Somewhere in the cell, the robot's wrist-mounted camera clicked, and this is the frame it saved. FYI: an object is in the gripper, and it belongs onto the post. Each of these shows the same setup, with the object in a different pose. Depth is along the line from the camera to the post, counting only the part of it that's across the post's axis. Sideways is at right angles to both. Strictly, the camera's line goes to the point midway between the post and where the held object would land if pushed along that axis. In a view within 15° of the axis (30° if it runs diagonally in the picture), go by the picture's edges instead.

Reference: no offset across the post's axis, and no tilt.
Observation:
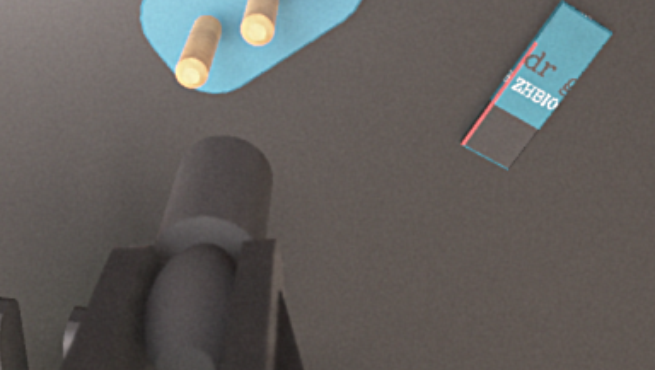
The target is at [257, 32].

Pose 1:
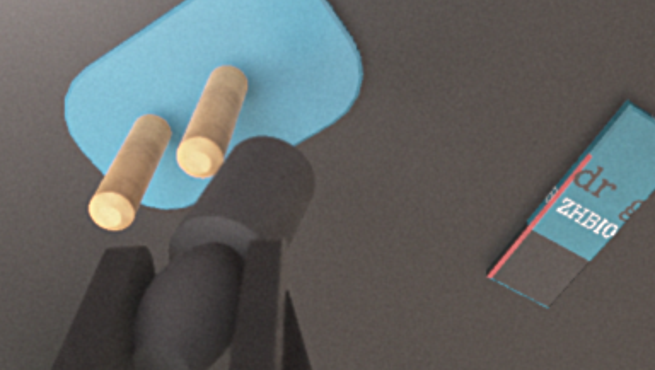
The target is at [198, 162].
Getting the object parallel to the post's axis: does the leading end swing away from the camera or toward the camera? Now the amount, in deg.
Away, 3 degrees
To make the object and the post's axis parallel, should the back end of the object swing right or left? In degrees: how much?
Right, 9 degrees
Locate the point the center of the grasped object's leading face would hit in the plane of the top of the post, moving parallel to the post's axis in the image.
[271, 172]

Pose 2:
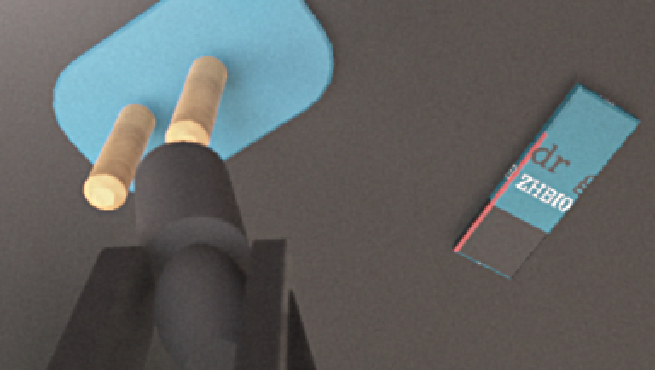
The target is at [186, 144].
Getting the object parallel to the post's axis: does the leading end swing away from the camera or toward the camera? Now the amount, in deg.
Toward, 6 degrees
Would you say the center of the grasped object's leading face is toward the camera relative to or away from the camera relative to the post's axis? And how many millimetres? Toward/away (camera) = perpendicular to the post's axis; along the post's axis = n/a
Toward, 1 mm
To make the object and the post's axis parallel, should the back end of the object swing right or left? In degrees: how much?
Left, 12 degrees
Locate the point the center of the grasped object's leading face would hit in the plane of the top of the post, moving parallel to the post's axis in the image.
[194, 141]

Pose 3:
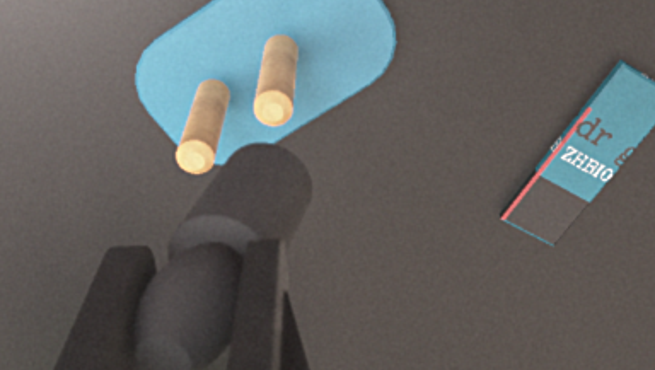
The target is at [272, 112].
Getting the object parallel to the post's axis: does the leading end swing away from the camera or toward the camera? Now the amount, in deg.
Toward, 1 degree
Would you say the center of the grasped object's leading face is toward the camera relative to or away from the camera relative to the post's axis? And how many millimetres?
Toward, 1 mm
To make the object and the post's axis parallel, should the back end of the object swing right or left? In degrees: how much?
Right, 12 degrees
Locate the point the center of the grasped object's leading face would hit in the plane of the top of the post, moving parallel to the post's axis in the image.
[277, 106]

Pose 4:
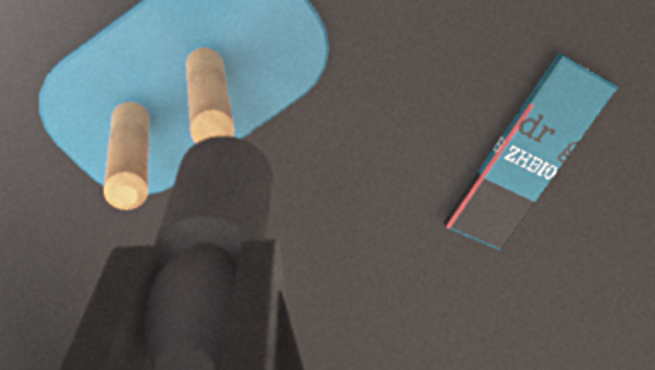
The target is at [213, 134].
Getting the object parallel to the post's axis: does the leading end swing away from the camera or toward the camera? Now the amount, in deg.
0 degrees
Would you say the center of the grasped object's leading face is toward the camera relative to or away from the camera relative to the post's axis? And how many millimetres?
Away, 2 mm
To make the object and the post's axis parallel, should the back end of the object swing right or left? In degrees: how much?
Right, 10 degrees
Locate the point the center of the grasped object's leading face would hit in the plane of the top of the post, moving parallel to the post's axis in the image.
[221, 142]
